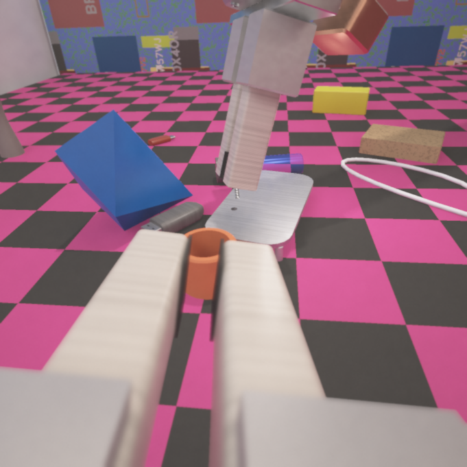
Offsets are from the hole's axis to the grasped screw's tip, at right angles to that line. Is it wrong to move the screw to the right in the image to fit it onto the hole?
Yes
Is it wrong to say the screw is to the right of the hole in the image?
No
